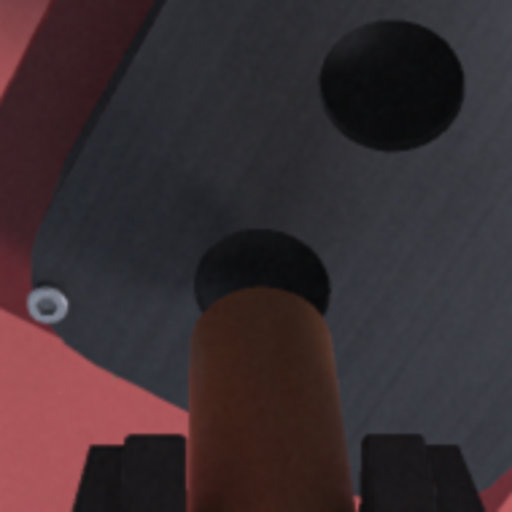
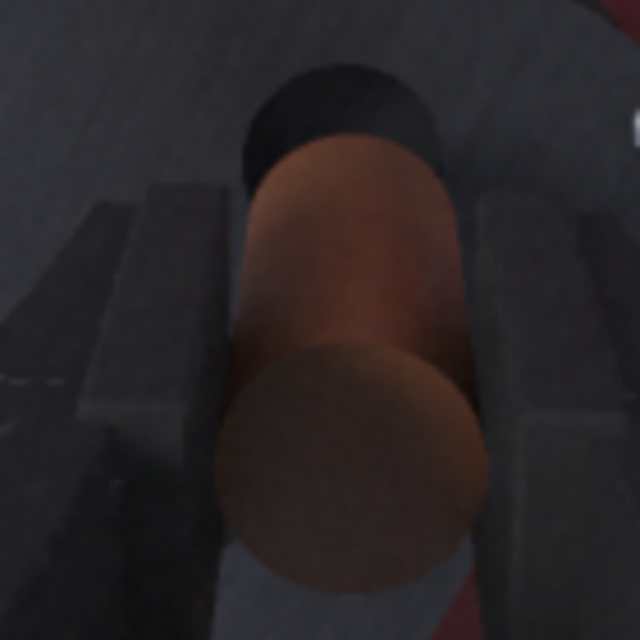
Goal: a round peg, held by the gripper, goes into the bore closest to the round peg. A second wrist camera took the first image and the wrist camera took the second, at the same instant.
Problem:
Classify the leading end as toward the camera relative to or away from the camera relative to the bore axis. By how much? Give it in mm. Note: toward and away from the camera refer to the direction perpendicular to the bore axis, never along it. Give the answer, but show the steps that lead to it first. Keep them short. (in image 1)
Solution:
Image 1: leading end at (260,349), bore at (262,289)
Image 2: leading end at (351,235), bore at (343,162)
Let g be the gap along the axis, d the offset away from image 1's camera, and s the offset to the right in image 1
s ≈ 0.4 mm
In image 1 it looks 6.3 mm out along the axis: 0.55 g + 0.83 d = 6.3
In image 2 it looks 5.4 mm out along the axis: 0.29 g - 0.89 d - 0.35 s = 5.4
Solving: g = 14.0 mm, d = -1.7 mm
=> 1.7 mm toward
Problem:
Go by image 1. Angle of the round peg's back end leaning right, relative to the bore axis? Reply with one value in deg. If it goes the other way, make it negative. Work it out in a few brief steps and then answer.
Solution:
Leading end at (260,349)
20 mm back along its center line: (269,477)
If it were straight, that would be at (250,476)
The difference has a component of 19.4 px right
At about 10.39 px/mm, that's 19.4 / 10.39 = 1.9 mm
Its back end leans asin(1.9 / 20) = 5° that way, so its leading end points left
=> 5
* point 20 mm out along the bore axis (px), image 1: (252,396)
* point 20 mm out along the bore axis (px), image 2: (367,238)
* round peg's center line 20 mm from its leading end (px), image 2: (351,325)
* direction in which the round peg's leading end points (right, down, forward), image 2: [0.03, -0.25, 0.97]
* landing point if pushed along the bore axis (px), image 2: (336,182)
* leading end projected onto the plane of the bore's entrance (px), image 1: (266,277)
